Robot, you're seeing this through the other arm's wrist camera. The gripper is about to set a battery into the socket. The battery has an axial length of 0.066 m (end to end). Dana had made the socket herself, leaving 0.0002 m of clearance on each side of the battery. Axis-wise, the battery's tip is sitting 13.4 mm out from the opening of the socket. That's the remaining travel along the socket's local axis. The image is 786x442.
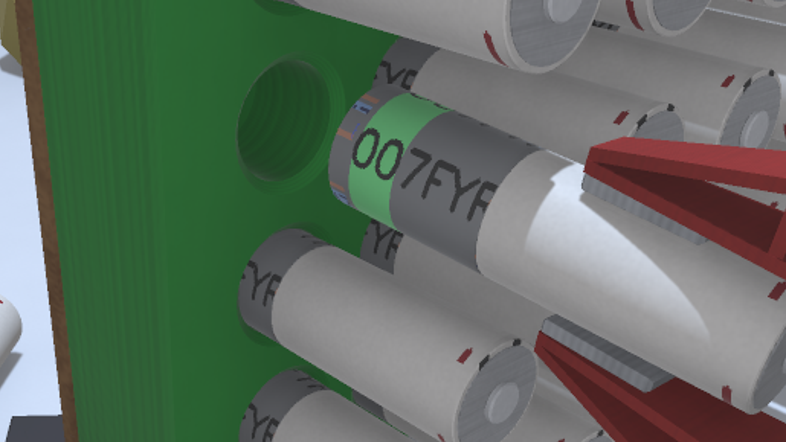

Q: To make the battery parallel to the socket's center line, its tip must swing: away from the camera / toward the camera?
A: away
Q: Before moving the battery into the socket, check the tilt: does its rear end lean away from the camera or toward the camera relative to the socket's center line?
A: away
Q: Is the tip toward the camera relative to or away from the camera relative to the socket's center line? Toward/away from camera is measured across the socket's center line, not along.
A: away
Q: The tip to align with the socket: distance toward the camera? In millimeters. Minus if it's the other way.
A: 2.9
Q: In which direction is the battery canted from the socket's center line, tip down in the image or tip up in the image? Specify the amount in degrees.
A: up, 3 degrees
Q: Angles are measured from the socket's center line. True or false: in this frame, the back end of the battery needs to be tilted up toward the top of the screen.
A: True
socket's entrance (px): (292, 125)
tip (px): (369, 144)
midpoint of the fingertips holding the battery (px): (576, 248)
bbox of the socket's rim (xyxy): [245, 62, 337, 184]
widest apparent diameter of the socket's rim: 126 px
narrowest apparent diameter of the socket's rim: 87 px
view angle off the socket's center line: 45 degrees
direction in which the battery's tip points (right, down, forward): [-0.71, -0.47, 0.53]
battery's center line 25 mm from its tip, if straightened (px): (502, 196)
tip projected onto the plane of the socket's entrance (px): (308, 120)
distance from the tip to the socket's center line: 3.3 mm
